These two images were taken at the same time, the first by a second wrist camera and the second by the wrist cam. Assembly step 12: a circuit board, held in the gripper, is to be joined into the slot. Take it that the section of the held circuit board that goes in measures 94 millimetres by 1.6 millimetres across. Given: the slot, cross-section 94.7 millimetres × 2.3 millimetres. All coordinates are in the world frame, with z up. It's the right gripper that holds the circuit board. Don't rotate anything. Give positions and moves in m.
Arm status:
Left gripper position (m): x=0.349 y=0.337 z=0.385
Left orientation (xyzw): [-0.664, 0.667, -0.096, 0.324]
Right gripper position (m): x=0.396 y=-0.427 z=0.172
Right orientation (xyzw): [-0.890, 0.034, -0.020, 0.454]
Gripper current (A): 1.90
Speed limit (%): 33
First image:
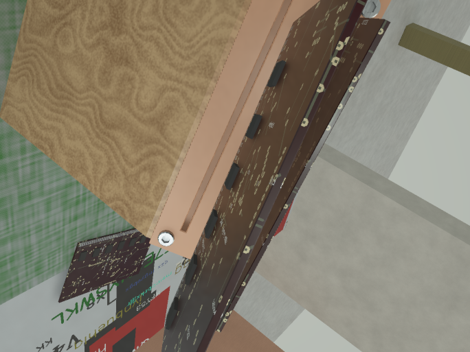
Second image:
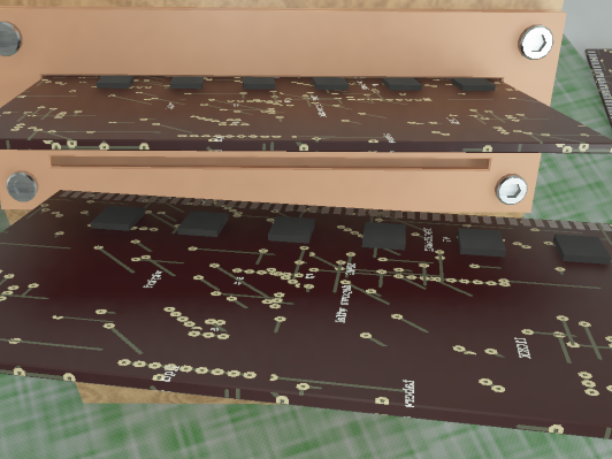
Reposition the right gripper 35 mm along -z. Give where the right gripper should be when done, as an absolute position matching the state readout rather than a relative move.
x=0.396 y=-0.427 z=0.137

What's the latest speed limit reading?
33%
